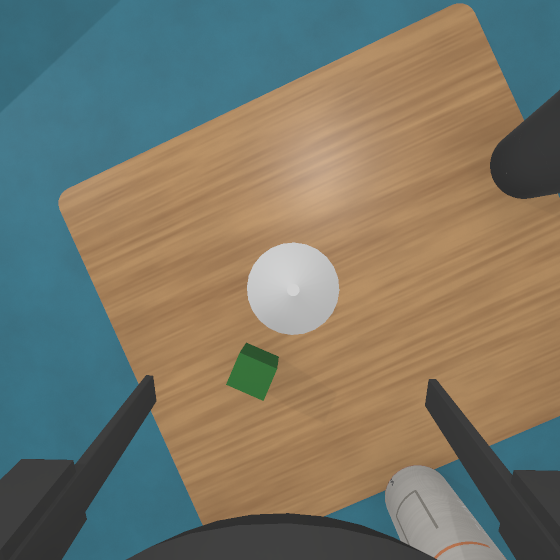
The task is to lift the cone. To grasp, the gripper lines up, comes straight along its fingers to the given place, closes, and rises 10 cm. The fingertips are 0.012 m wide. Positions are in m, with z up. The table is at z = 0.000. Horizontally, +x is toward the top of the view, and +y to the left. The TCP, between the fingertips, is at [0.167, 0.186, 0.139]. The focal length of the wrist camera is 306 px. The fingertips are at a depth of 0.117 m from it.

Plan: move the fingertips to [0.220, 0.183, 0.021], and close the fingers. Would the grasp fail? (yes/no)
yes

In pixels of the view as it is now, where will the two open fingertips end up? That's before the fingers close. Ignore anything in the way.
[226, 263] and [361, 264]

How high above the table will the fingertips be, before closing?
0.021 m
